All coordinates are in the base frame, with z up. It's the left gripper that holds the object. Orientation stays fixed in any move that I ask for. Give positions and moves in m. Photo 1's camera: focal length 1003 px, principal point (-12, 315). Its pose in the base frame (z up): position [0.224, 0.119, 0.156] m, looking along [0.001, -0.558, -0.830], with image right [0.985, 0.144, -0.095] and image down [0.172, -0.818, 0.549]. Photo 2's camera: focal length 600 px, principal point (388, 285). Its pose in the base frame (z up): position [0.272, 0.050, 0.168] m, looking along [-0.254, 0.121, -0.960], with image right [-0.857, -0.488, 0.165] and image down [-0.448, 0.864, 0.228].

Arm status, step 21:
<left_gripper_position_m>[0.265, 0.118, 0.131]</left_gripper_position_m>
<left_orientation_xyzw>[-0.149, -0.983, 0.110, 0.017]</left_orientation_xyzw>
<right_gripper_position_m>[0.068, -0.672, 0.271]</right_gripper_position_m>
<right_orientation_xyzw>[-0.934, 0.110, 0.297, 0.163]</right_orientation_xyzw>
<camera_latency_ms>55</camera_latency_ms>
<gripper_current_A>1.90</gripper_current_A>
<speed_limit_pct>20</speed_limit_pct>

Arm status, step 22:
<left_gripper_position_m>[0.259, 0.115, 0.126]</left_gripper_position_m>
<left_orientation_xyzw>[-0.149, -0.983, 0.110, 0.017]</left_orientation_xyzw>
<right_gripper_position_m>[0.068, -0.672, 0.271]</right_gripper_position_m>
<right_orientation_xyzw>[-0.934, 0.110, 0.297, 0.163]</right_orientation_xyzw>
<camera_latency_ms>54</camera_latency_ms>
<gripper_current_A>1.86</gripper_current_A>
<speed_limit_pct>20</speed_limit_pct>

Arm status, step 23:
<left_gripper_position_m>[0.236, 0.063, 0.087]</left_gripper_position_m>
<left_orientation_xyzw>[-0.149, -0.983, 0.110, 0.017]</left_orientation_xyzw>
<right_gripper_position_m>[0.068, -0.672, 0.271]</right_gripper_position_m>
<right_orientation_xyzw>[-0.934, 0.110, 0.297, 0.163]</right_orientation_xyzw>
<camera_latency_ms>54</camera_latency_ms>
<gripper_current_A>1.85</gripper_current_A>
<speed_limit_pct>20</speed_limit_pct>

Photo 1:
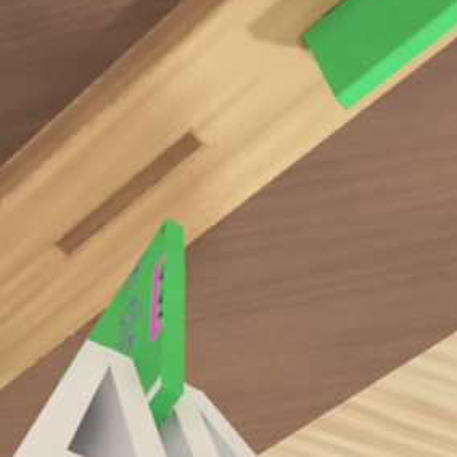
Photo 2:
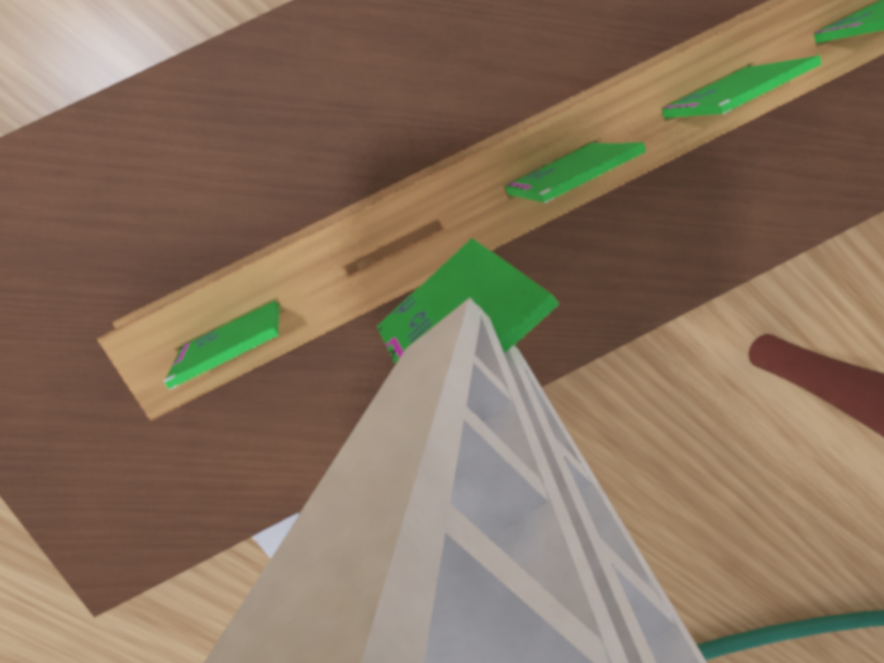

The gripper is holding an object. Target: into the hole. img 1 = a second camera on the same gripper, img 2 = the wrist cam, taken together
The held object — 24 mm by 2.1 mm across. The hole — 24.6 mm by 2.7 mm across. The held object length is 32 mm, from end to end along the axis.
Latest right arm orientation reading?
[-0.934, 0.110, 0.297, 0.163]

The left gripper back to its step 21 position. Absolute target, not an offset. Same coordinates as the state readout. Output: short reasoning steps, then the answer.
Now at [0.236, 0.063, 0.087]
Move by [0.029, 0.055, 0.044]
x: 0.236 + 0.029 = 0.265
y: 0.063 + 0.055 = 0.118
z: 0.087 + 0.044 = 0.131
=> [0.265, 0.118, 0.131]

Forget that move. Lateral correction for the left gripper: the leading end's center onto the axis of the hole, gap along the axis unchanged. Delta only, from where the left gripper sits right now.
[0.002, -0.001, 0.000]
